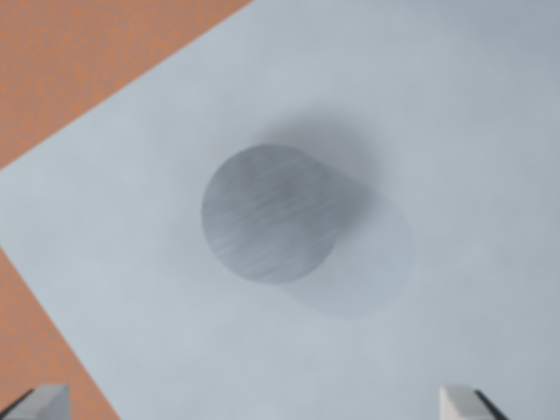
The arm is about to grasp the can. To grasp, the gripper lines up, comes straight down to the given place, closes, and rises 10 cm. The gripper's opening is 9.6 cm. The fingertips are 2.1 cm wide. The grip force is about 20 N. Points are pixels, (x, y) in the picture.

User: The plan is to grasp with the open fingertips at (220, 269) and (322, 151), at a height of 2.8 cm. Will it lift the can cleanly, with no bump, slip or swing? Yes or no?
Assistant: Yes
